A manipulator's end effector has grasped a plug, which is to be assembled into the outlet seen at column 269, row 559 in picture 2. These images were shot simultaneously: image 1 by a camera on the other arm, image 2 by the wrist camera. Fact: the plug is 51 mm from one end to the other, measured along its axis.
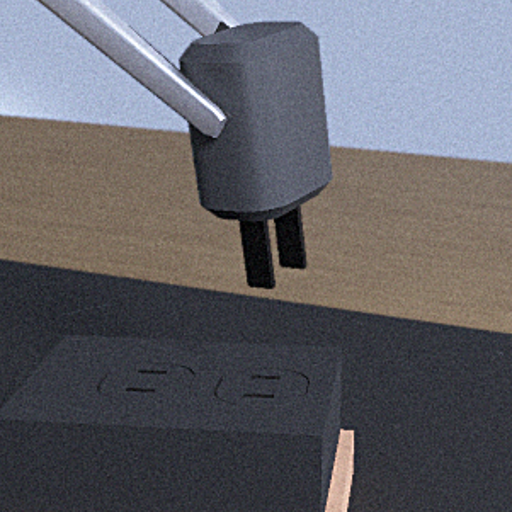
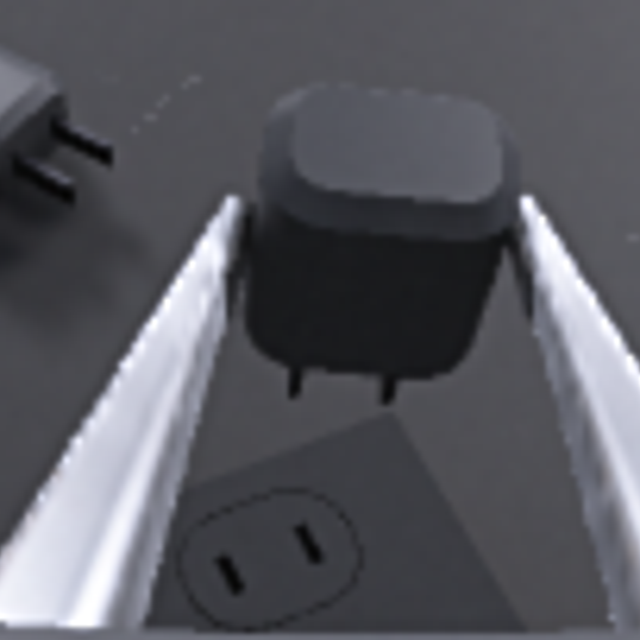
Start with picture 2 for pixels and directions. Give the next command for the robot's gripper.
Tilt the plug's rear end 6.9 degrees left and 4.2 degrees to the far side, pivoting on its bottom. Turn it 26.3 degrees counterclockwise, as seen from its rear end. Move the plug 0.0106 m left and 0.0102 m to the near side. Then push it straight in.
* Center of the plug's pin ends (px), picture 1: (278, 277)
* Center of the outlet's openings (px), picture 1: (262, 386)
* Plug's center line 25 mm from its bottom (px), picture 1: (263, 163)
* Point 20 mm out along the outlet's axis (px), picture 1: (262, 304)
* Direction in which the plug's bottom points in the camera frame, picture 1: [0.10, 0.89, 0.45]
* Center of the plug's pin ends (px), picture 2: (339, 384)
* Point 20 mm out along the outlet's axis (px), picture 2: (265, 488)
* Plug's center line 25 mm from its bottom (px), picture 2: (365, 279)
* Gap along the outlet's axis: 0.0303 m
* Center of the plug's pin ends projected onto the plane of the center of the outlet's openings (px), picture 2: (339, 499)
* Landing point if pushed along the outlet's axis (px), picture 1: (277, 408)
